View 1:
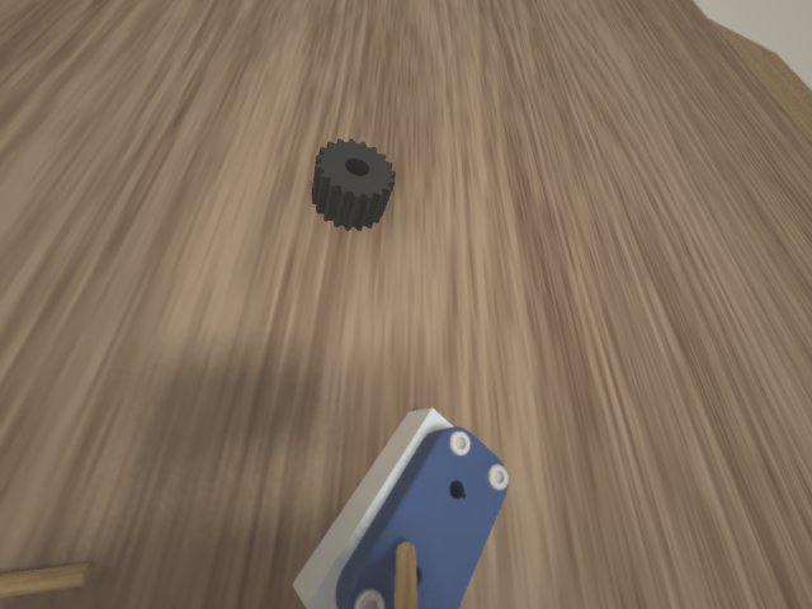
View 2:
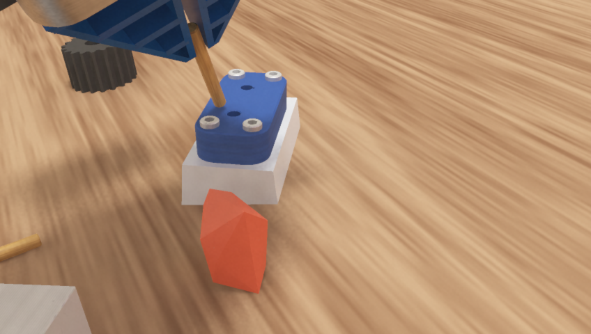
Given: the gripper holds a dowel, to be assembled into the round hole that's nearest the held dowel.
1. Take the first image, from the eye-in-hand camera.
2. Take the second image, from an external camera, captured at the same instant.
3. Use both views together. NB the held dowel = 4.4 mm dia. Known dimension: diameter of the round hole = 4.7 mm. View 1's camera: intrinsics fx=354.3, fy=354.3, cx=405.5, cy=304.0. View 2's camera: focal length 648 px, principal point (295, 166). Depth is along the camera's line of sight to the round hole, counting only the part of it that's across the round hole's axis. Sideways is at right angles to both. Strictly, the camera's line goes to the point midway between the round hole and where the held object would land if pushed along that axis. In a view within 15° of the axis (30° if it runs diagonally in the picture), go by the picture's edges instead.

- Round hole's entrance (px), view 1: (412, 577)
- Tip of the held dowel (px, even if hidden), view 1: (406, 550)
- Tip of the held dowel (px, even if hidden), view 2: (220, 102)
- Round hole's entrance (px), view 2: (233, 113)
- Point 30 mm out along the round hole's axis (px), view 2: (229, 29)
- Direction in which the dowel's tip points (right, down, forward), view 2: [0.10, 0.44, 0.89]
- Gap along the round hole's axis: 2.2 mm
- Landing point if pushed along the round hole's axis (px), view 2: (220, 108)
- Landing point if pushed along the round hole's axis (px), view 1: (402, 548)
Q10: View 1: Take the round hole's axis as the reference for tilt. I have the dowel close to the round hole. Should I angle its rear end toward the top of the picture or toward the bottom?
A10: Top
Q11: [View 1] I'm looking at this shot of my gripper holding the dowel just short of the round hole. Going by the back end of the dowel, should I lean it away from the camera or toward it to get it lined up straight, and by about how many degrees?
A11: Away from the camera, 9°
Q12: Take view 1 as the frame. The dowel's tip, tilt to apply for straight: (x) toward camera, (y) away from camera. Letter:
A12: x
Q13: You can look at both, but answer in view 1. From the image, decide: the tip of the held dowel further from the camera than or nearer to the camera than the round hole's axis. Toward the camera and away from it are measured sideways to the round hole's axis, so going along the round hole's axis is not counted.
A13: Nearer
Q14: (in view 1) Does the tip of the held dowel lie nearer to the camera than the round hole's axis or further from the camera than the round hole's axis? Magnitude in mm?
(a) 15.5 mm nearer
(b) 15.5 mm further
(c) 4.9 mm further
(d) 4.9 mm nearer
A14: d
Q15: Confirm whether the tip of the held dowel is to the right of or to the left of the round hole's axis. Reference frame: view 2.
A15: Left
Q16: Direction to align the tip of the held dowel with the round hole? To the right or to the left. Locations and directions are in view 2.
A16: Right
